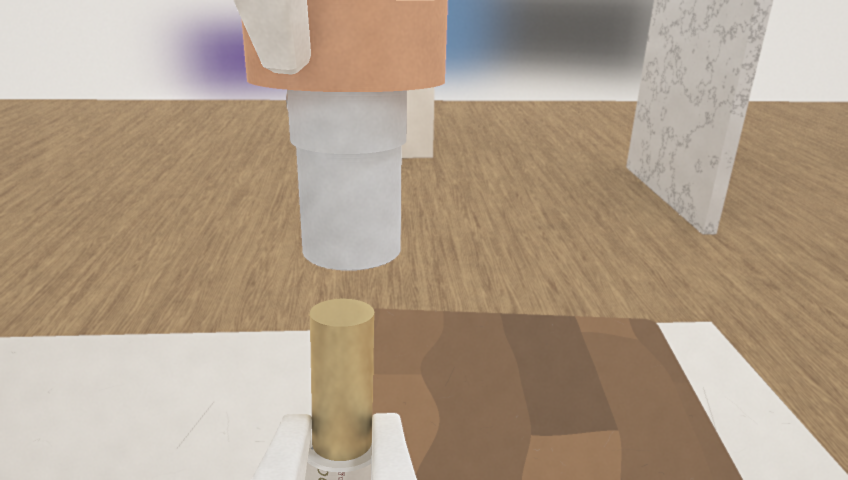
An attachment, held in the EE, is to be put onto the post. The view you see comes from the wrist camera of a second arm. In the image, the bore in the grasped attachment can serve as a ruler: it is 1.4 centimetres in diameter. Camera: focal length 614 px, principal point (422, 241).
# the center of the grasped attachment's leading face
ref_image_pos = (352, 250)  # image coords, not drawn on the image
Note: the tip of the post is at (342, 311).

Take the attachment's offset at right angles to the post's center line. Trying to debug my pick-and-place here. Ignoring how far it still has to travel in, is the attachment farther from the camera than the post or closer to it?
Closer
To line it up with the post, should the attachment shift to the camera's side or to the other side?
the other side
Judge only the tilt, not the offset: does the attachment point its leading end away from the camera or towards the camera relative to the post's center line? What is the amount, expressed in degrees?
4° away
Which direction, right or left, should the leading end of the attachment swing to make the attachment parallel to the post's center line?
left
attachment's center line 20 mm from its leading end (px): (349, 151)
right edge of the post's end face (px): (374, 311)
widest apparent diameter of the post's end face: 64 px
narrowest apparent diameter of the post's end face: 28 px
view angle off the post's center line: 64°
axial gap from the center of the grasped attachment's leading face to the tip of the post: 15 mm
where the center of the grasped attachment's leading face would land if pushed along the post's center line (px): (351, 317)
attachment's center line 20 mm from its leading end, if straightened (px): (352, 150)
